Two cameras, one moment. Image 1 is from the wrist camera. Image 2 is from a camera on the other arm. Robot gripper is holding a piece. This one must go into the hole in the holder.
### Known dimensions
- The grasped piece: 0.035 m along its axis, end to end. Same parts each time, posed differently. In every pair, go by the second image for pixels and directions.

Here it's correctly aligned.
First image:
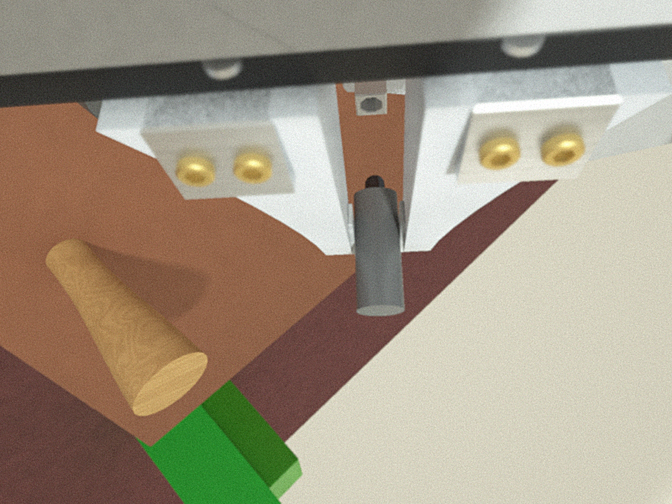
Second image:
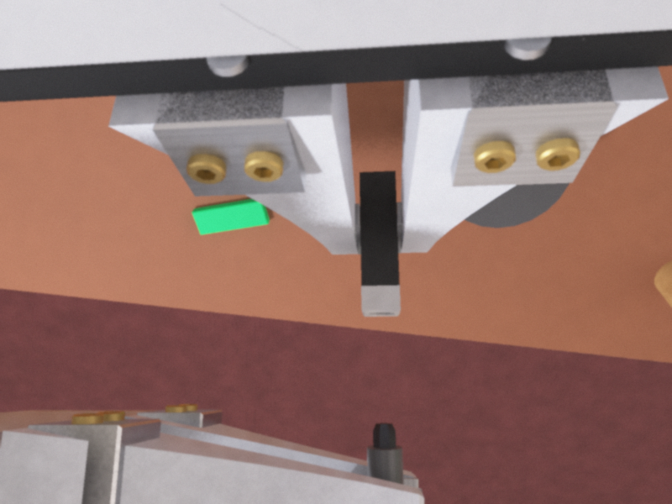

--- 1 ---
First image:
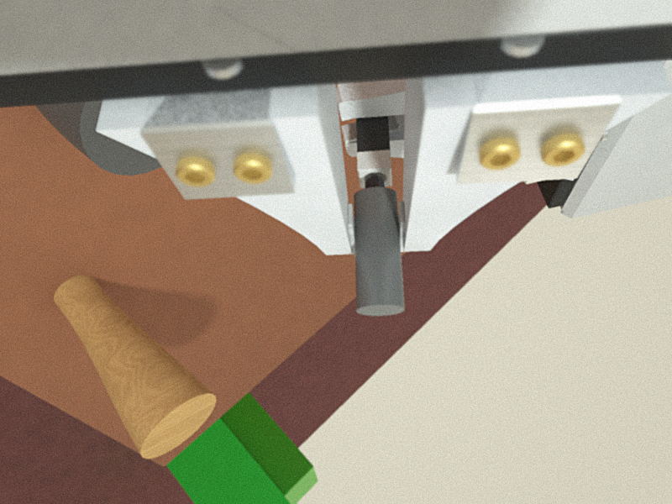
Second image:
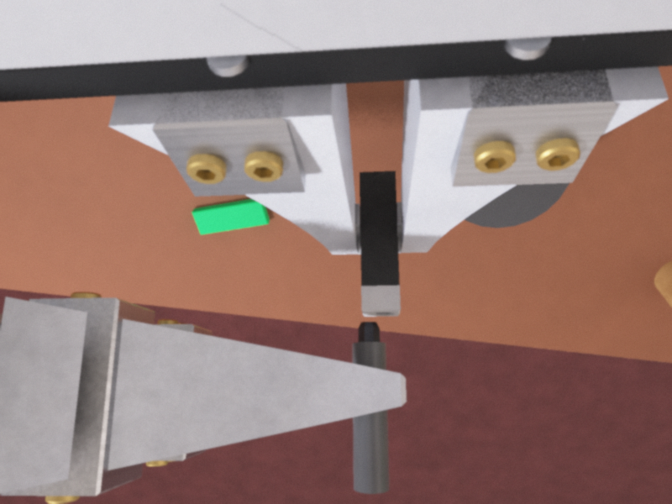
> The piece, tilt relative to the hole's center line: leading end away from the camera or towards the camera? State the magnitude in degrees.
0 degrees

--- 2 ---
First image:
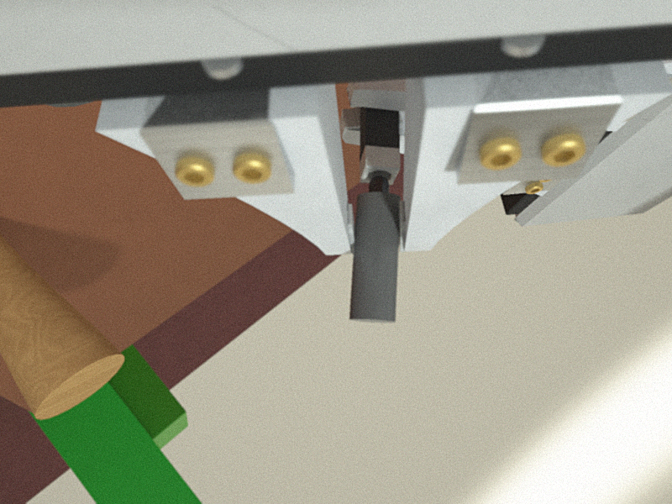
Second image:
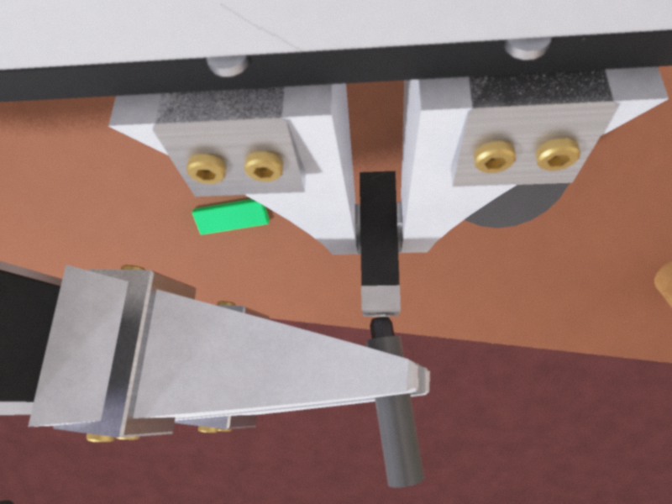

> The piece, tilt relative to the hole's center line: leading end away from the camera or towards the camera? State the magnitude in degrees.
towards, 2 degrees

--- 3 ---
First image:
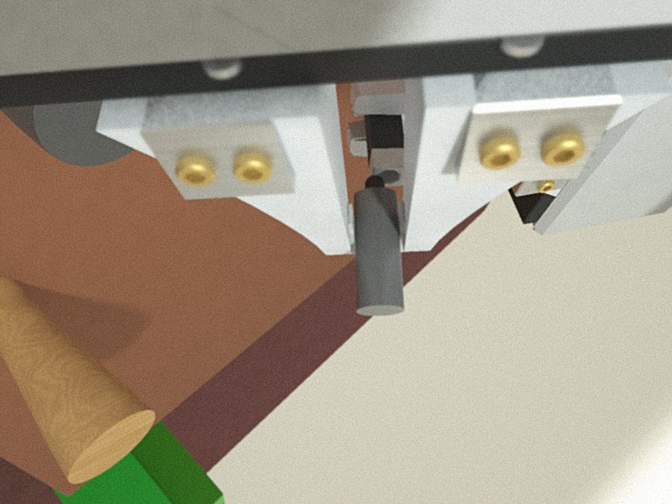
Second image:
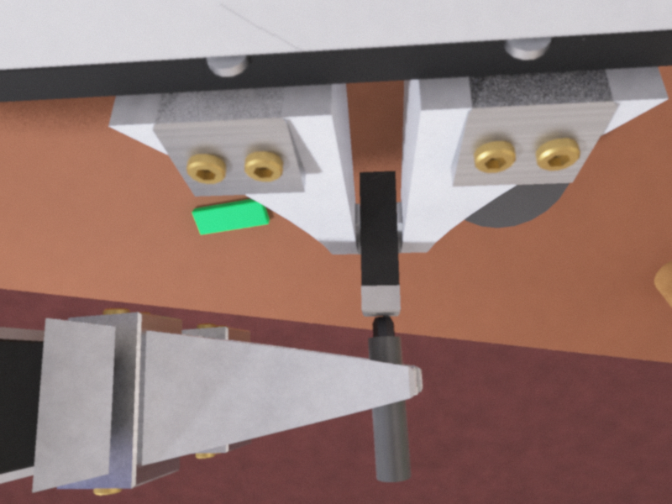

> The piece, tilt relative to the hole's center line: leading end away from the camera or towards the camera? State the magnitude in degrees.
towards, 2 degrees

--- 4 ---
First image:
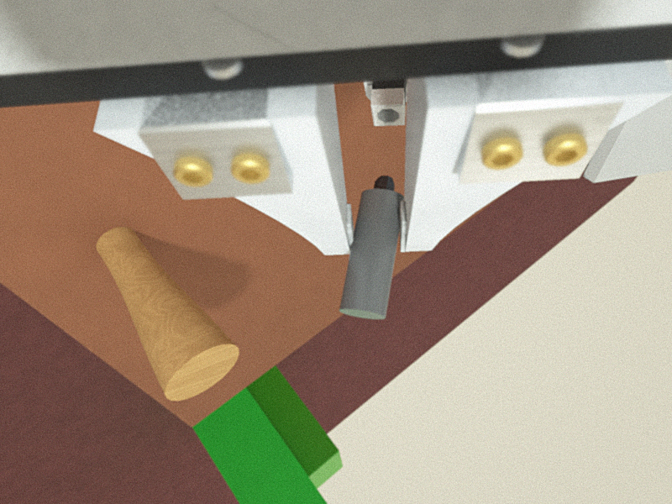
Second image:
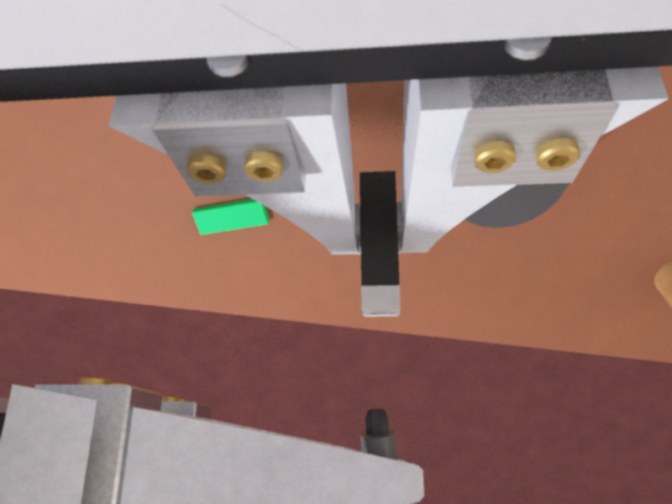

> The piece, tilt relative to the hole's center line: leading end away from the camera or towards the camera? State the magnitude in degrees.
towards, 6 degrees
